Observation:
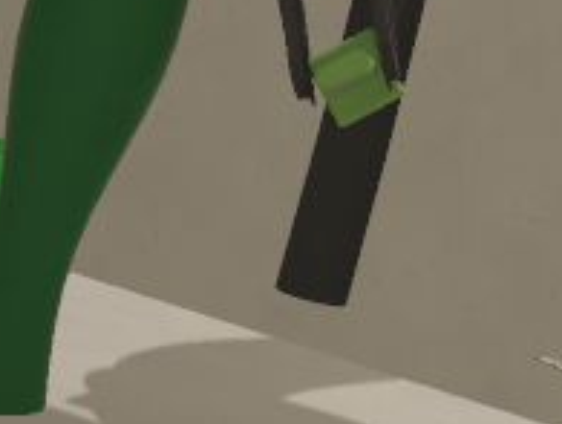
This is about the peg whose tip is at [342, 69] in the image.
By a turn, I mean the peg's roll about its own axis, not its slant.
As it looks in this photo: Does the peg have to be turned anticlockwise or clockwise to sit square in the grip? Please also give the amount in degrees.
clockwise, 17°

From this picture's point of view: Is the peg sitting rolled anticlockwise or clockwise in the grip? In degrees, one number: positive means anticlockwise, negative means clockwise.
17
